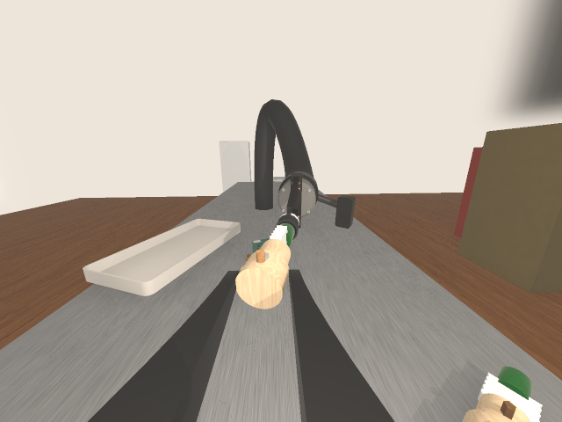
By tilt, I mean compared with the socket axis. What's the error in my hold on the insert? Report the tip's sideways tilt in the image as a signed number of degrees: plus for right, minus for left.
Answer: 4°
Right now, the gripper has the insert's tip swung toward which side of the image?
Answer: Right
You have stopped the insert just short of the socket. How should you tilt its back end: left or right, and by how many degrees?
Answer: Right, 4°
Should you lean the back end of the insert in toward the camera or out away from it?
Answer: toward
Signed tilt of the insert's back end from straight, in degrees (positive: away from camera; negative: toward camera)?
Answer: +5°
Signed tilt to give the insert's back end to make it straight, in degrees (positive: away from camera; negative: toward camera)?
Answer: -5°
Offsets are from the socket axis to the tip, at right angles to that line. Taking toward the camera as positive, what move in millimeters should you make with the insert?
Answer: -3.3 mm
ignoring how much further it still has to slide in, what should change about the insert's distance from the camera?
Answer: make it farther
